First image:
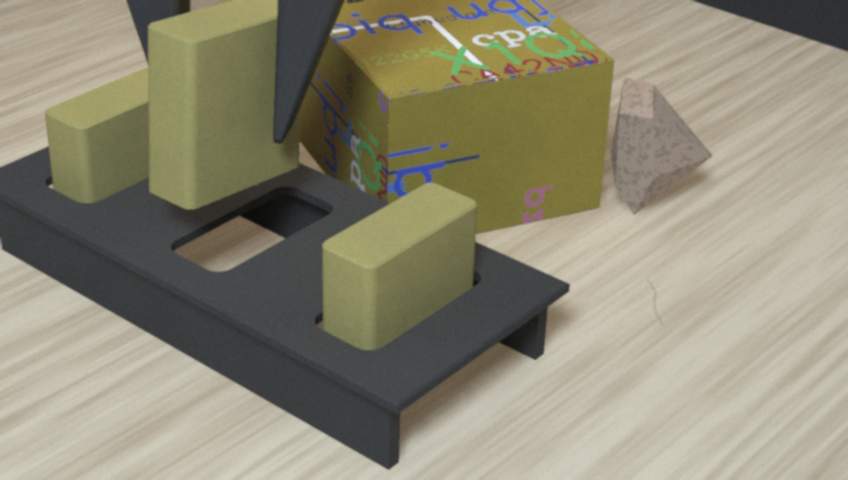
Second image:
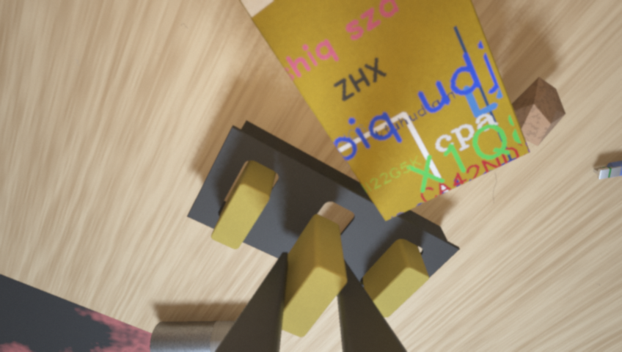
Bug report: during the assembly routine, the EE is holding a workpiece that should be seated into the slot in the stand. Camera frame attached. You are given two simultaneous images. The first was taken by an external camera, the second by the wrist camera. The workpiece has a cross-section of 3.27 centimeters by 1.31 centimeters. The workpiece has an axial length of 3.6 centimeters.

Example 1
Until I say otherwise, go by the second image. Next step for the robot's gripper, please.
Swing the workpiece's tail end 5° away from the camera, pivoting on its leading end. Move the workpiece 5.9 mm right. Then push it straight in.
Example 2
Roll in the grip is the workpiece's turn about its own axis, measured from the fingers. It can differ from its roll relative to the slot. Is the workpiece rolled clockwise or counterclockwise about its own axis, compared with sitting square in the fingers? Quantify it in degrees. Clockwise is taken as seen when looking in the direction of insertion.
30° clockwise
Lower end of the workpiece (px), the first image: [225, 179]
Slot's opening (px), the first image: [253, 227]
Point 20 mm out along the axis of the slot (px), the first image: [250, 142]
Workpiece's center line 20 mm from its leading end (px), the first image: [227, 89]
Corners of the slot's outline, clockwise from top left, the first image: [163, 246], [285, 183], [340, 208], [218, 275]
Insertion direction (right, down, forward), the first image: [-0.03, 0.85, 0.52]
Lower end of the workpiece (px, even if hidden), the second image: [309, 245]
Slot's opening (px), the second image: [322, 233]
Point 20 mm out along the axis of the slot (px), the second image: [322, 262]
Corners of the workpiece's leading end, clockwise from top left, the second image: [315, 213], [339, 225], [304, 275], [281, 264]
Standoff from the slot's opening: 10.3 mm
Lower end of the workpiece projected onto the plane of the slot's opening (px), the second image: [310, 231]
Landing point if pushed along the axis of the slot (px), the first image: [227, 221]
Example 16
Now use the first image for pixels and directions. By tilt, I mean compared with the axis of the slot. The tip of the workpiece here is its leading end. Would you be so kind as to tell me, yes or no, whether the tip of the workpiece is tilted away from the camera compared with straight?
No
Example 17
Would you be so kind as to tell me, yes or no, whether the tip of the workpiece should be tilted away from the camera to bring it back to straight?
Yes
